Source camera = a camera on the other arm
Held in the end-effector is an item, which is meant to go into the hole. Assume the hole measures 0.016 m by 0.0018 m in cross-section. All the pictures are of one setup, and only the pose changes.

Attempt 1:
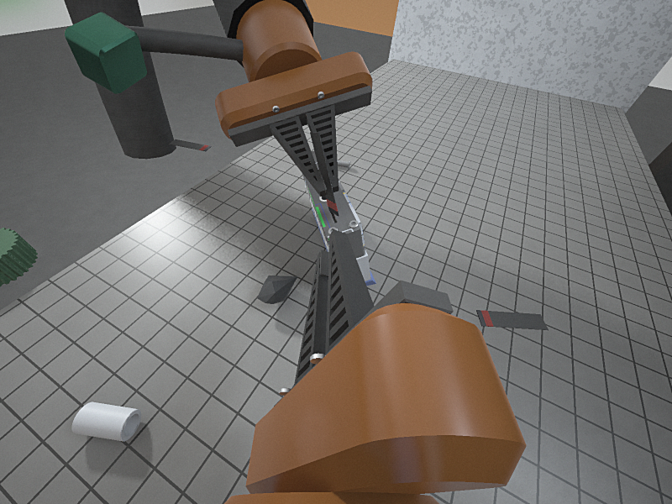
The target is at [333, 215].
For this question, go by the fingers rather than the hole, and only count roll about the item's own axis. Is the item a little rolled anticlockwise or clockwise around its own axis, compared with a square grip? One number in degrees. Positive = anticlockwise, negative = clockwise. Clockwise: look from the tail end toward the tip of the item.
15
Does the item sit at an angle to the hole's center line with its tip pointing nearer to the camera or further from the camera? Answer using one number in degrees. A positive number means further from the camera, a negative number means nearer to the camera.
-21
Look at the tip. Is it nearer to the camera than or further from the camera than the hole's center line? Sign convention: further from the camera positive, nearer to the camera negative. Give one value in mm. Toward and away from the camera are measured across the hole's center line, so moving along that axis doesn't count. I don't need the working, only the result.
-2
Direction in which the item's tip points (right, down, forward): [0.22, 0.83, 0.50]

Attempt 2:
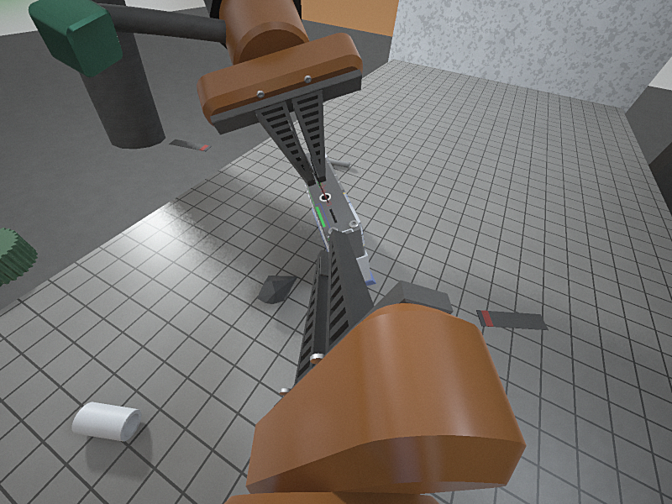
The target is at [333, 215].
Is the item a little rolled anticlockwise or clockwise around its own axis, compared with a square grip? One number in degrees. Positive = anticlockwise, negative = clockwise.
0
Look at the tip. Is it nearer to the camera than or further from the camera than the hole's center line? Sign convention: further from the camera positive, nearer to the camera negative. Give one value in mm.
5
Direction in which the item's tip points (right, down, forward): [0.34, 0.56, 0.76]

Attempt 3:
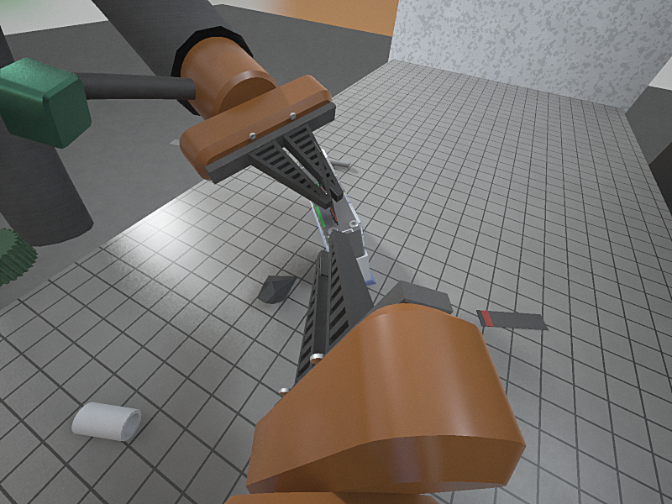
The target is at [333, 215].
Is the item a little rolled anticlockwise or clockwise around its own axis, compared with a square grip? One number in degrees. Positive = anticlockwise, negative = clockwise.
-22
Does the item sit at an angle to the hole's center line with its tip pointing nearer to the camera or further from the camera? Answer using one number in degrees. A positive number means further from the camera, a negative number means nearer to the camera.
-5
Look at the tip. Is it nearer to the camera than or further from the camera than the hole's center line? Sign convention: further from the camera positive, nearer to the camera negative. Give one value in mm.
-6
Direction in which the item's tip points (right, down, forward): [0.19, 0.67, 0.72]

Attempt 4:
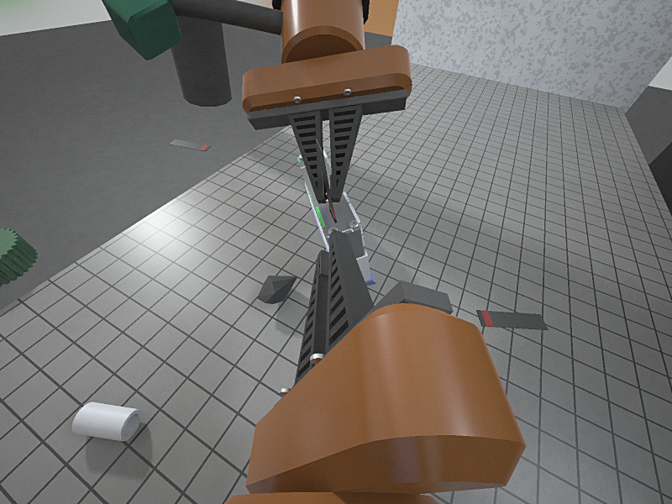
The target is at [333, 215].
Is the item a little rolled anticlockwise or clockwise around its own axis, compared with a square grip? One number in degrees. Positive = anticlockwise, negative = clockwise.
18
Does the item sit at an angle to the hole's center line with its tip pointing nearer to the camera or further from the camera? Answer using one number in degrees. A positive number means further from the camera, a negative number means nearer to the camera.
2
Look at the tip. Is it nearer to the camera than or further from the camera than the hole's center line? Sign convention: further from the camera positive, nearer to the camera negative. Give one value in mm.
-5
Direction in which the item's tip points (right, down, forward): [0.14, 0.58, 0.80]

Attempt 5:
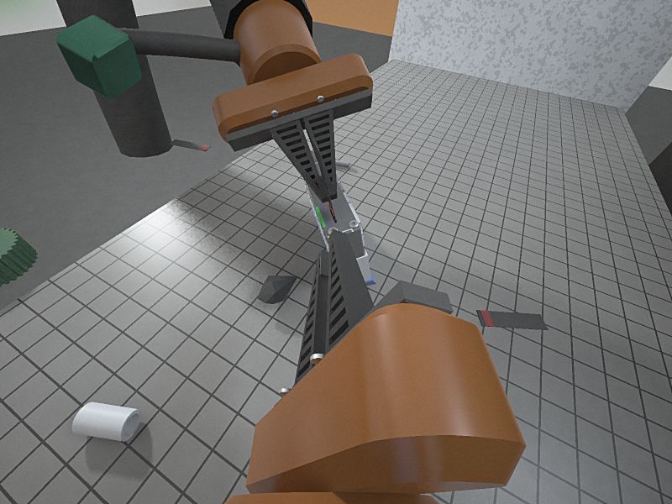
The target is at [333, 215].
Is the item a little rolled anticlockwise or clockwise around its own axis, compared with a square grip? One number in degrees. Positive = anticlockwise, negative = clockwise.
0
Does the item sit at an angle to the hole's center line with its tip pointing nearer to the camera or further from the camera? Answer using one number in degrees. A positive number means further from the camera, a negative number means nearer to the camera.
0
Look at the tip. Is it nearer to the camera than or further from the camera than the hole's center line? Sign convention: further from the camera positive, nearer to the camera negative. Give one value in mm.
0
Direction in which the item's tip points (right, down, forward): [0.18, 0.60, 0.78]

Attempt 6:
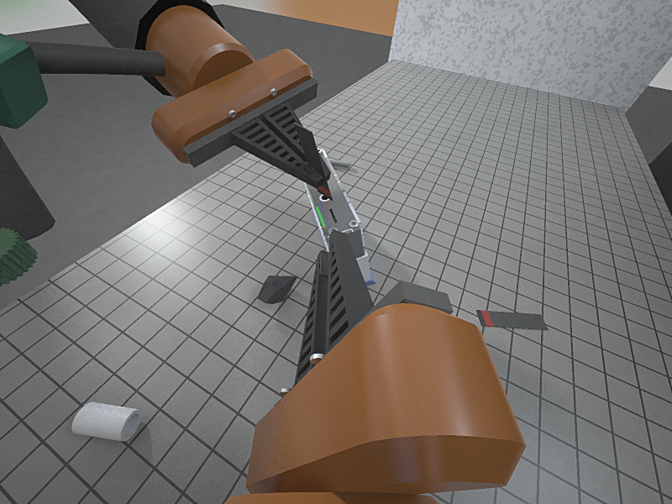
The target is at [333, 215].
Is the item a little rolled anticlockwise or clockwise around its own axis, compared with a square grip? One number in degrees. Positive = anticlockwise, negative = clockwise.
0
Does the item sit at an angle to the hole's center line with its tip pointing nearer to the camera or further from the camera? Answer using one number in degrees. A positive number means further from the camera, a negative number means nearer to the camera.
7
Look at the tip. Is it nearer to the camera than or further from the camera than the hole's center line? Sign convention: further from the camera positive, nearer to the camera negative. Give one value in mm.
5
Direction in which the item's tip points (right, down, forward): [0.20, 0.49, 0.85]

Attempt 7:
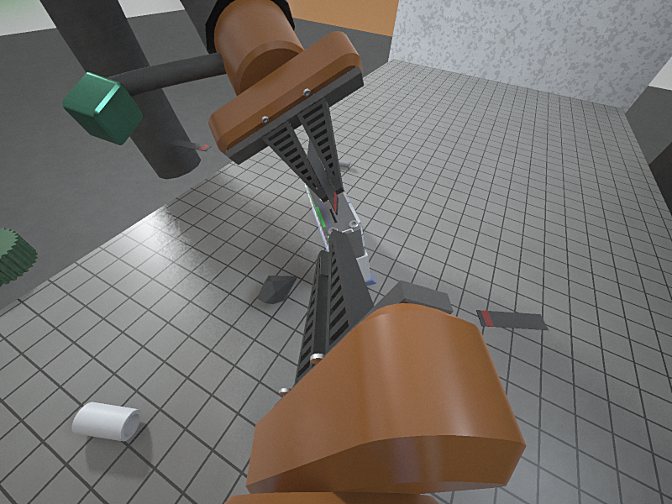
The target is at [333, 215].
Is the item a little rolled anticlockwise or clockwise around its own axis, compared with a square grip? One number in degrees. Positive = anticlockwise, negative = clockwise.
-23
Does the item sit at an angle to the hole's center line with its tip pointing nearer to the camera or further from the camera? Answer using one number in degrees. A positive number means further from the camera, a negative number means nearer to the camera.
9
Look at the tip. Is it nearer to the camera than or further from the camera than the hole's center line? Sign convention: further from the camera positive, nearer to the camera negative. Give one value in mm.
0
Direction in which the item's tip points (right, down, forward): [0.30, 0.44, 0.85]

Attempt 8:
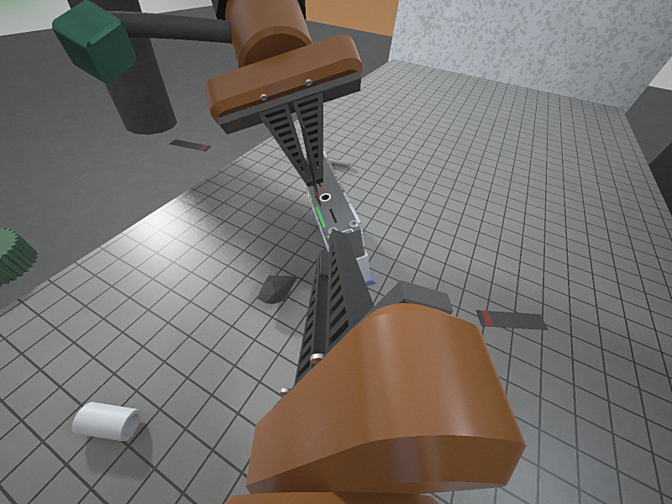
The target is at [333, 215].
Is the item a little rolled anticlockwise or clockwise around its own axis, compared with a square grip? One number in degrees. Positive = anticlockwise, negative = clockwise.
7
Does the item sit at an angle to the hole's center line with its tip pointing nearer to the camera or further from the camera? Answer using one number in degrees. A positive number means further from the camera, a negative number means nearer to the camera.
-8
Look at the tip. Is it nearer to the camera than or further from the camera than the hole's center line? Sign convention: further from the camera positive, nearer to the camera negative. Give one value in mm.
15
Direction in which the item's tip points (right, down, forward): [0.14, 0.72, 0.68]
